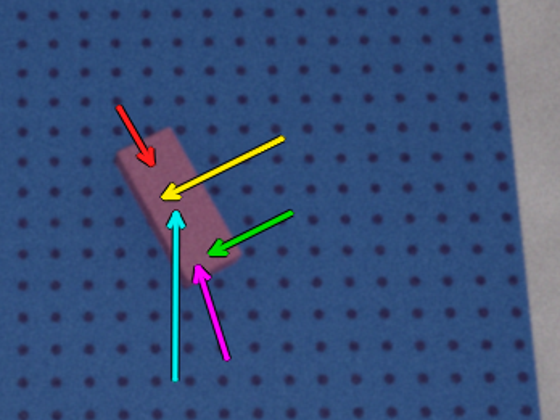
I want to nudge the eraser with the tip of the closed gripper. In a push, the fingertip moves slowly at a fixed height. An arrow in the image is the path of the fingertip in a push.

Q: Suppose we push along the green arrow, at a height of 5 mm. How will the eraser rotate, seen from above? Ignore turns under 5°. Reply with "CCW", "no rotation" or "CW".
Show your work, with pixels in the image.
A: The push goes from (290, 213) to (211, 253).
In the image, it goes mostly left.
The center of mass is at (177, 207).
The push's line passes below the center of mass.
Pushing left, below the center of mass, turns it clockwise.
Answer: CW
